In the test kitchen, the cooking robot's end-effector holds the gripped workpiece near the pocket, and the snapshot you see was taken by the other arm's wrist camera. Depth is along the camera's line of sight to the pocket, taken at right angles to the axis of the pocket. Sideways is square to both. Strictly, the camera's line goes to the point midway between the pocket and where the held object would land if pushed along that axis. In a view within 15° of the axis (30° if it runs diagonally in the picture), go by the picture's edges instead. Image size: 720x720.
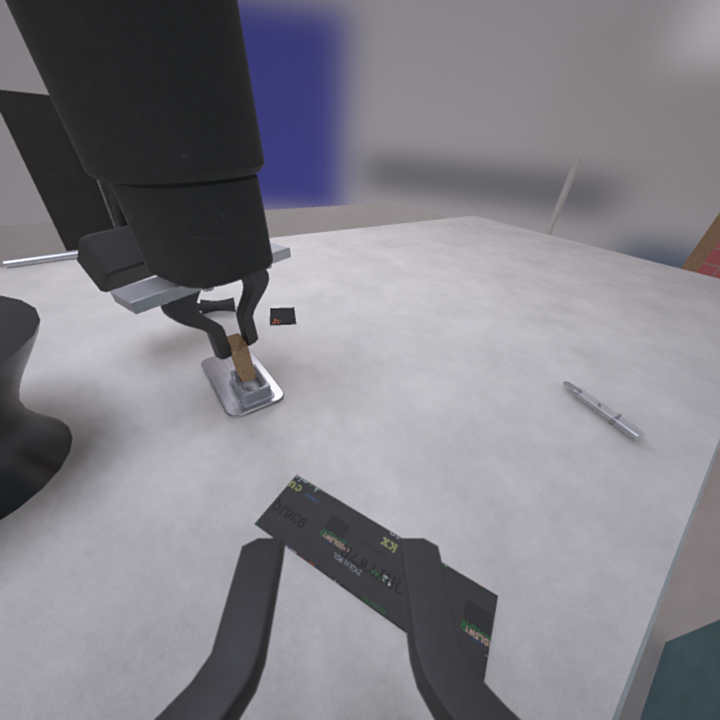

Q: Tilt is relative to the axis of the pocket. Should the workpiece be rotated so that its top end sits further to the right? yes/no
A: yes
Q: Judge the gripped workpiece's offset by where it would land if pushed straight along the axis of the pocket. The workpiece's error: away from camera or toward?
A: Away from the camera.
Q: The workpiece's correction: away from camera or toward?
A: Toward the camera.
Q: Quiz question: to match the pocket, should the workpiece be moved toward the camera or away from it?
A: Toward it
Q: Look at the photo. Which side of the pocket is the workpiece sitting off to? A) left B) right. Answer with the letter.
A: A
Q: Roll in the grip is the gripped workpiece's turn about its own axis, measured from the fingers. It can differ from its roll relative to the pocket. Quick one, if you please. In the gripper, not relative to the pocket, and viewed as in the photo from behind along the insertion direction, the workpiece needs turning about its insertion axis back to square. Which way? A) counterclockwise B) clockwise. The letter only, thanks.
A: A
